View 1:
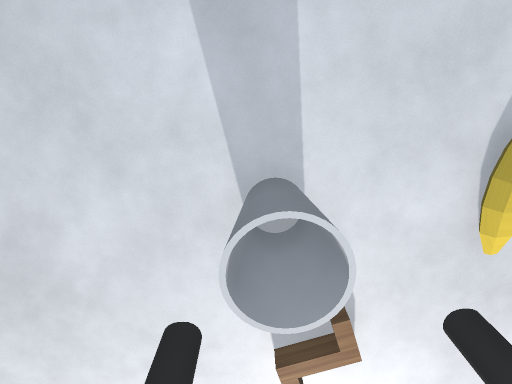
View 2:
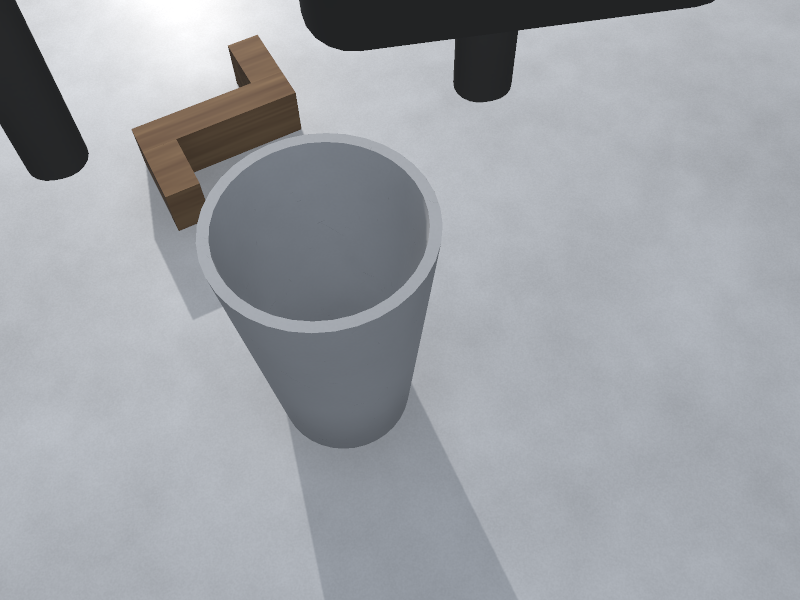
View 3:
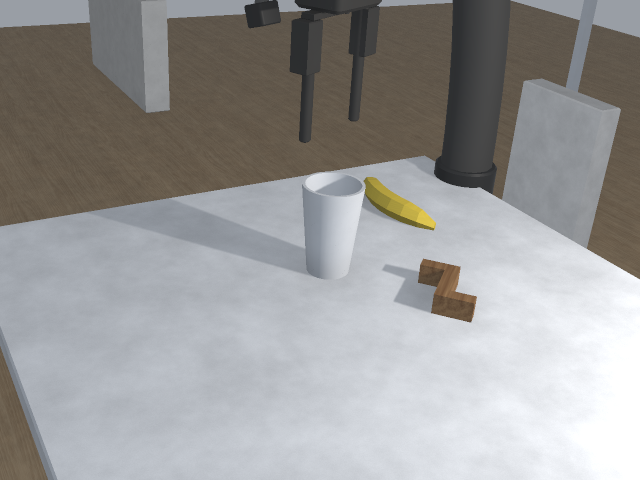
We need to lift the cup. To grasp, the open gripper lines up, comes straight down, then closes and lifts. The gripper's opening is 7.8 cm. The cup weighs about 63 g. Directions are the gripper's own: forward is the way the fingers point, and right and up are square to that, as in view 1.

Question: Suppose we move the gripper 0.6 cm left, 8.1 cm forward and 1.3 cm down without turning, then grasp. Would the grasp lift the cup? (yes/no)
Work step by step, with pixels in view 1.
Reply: Open fingertips: (214, 254) and (352, 247)
Their height above the table: 7.9 cm
Way in: clear.
The fingers overlap it by 2.6 cm from their tips.
Width at the pads: 6.7 cm
Once gripped, the pads press on it about 5° from head-on.
Weight: about 63 g
Center of mass: (279, 232), 0.1 cm horizontally from the middle of where it's gripped
The pads can hold that.
Answer: yes

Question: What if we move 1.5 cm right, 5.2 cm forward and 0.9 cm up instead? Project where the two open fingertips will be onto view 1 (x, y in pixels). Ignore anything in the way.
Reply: (249, 239) and (417, 231)

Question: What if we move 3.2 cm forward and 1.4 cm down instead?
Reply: (216, 309) and (397, 301)
